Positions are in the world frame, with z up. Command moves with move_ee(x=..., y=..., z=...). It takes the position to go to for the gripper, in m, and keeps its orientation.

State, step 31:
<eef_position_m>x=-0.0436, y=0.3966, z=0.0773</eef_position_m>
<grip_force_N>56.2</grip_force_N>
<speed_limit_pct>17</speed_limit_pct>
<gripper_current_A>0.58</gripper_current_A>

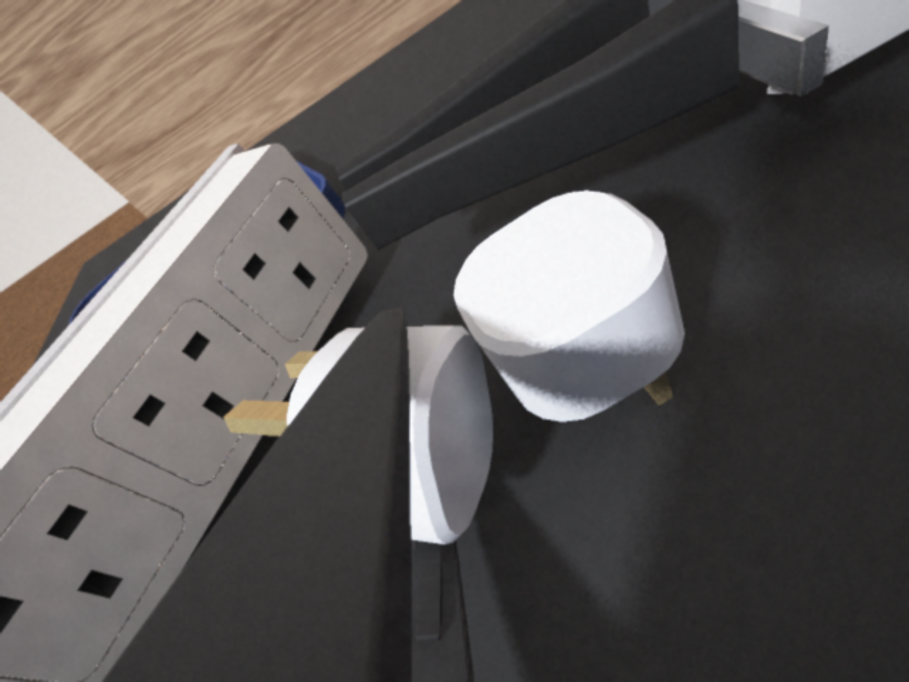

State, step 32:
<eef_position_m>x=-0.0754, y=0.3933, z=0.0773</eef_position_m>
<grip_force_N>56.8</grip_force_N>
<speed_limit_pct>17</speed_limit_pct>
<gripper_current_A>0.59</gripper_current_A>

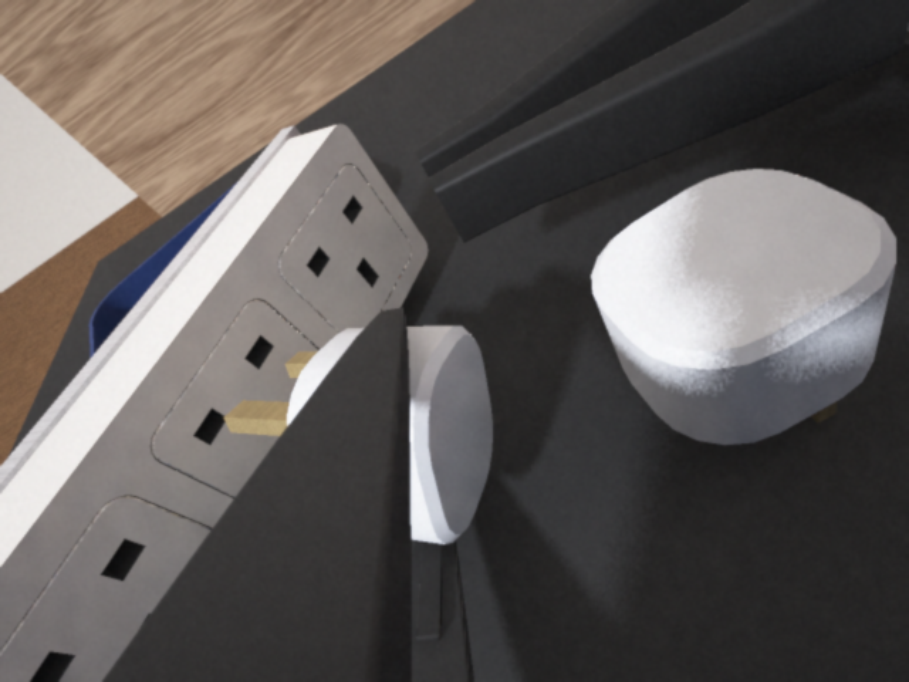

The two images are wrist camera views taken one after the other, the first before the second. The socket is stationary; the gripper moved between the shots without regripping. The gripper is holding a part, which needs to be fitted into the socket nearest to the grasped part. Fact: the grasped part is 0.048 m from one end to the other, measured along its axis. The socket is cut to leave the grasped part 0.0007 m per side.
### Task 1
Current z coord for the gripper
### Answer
0.0773
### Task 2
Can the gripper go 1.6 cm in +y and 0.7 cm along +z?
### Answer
move_ee(x=-0.0754, y=0.4093, z=0.0843)
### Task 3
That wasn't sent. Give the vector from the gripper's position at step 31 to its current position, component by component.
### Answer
x=-0.0318, y=-0.0033, z=0.0000
